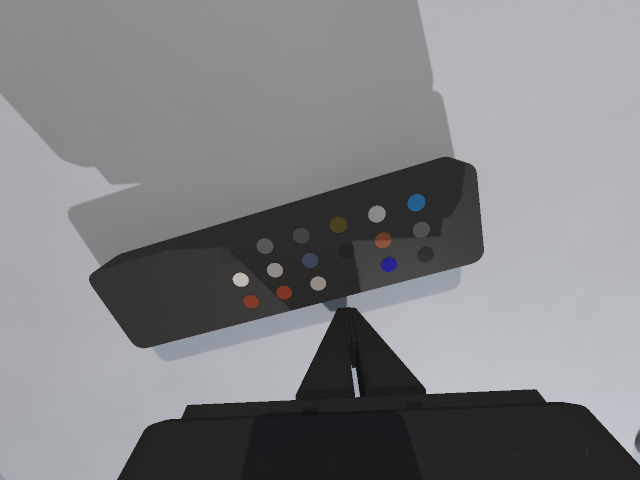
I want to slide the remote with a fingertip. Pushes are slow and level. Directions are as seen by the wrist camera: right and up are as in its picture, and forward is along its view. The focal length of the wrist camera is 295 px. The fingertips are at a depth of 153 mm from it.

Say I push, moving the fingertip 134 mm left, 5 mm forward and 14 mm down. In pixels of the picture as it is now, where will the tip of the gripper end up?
(95, 344)

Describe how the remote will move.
It slides along with almost no turn.
